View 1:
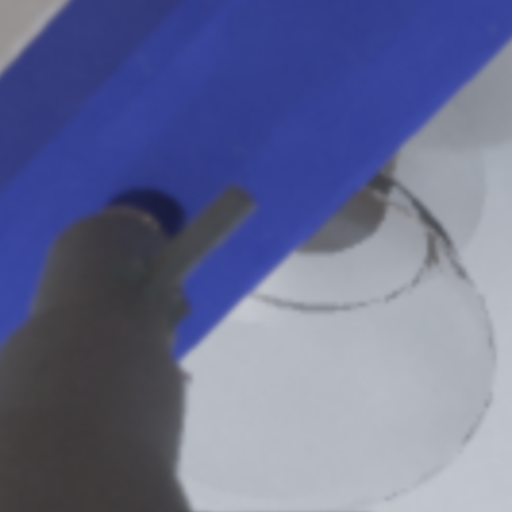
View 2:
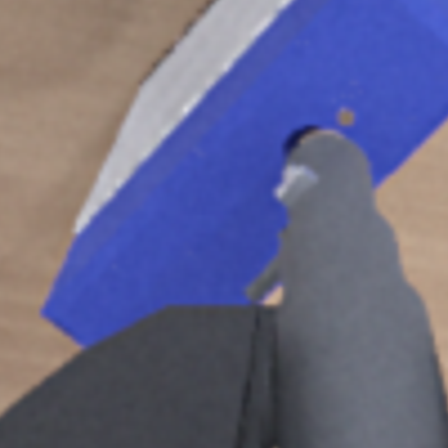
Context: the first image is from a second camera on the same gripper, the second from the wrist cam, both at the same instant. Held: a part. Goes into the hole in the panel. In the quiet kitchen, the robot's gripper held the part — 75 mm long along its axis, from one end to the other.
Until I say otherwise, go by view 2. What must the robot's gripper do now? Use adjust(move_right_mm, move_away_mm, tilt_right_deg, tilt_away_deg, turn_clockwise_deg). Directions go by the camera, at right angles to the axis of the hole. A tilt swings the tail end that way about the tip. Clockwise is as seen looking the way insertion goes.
adjust(-1.5, 0.8, -7, -3, 0)
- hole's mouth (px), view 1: (142, 231)
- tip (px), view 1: (121, 246)
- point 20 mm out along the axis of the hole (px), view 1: (154, 363)
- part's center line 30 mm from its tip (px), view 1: (77, 433)
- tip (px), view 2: (323, 153)
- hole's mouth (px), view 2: (310, 153)
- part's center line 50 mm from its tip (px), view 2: (356, 376)
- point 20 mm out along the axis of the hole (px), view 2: (299, 219)
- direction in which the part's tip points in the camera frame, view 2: [-0.09, -0.56, 0.82]
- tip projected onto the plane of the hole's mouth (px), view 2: (324, 149)
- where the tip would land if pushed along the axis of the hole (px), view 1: (120, 238)
